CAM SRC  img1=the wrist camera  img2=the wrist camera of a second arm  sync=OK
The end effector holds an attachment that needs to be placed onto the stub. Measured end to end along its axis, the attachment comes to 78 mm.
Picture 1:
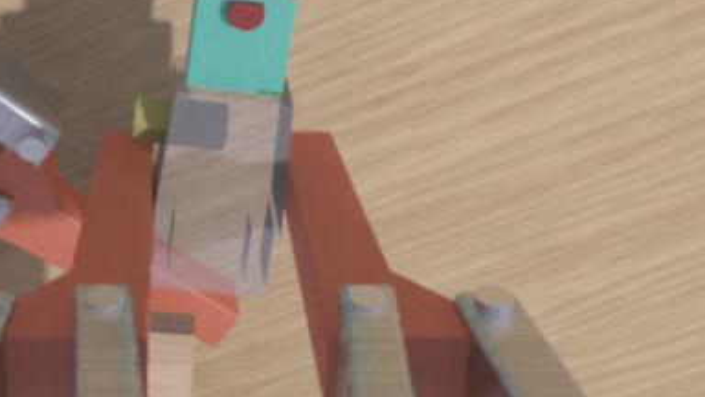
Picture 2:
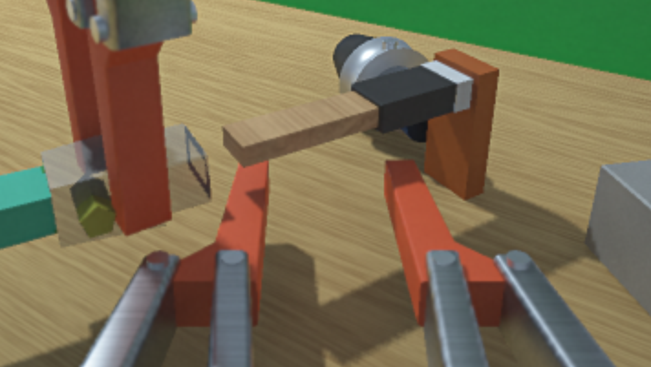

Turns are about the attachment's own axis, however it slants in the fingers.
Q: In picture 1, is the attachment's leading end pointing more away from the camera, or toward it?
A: Away

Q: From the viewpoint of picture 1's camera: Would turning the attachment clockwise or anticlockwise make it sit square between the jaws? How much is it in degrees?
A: 0 degrees
